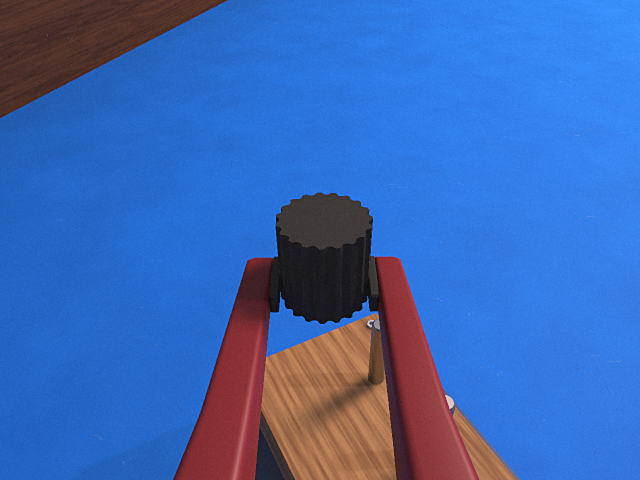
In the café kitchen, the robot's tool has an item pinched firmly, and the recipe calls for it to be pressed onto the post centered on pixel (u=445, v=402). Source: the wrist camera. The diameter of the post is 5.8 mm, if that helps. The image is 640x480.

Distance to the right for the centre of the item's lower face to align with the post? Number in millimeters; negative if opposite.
+35.6
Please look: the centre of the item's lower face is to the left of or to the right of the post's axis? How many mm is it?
35.6 mm left
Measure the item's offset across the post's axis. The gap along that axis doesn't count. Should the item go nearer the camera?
Yes
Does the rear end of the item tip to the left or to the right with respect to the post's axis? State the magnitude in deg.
0 degrees
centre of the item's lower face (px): (324, 291)
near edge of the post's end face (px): (445, 409)
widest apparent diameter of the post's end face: 17 px
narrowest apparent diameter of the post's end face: 14 px
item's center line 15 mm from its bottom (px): (324, 247)
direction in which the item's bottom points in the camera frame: [0.01, 0.79, 0.61]
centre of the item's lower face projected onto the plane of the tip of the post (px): (325, 363)
